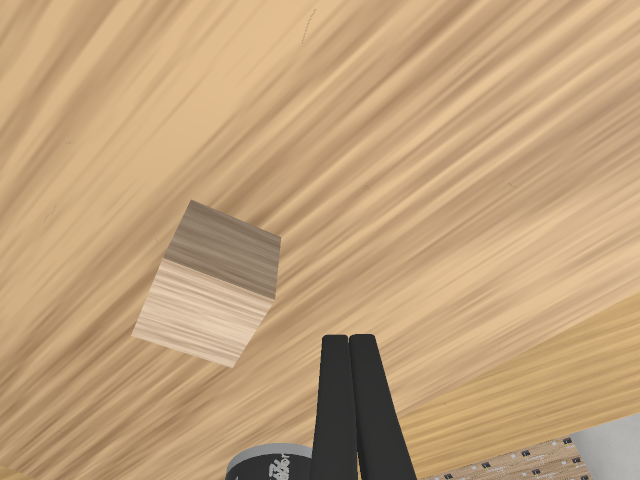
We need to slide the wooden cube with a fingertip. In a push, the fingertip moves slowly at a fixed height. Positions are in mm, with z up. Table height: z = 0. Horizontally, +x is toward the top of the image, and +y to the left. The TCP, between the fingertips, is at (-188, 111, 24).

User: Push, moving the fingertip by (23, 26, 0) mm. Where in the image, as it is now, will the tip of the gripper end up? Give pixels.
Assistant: (252, 290)

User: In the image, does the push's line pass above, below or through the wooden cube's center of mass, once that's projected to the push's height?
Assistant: Above it

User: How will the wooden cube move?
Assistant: It slides, and turns counterclockwise by about 30° (seen from above).

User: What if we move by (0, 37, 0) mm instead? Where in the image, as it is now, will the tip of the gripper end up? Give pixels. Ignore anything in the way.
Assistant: (220, 352)

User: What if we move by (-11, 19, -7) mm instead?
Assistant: (285, 356)

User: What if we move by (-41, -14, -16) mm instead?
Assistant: (378, 390)

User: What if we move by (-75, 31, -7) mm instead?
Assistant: (263, 465)

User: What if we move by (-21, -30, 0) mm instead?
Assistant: (439, 393)
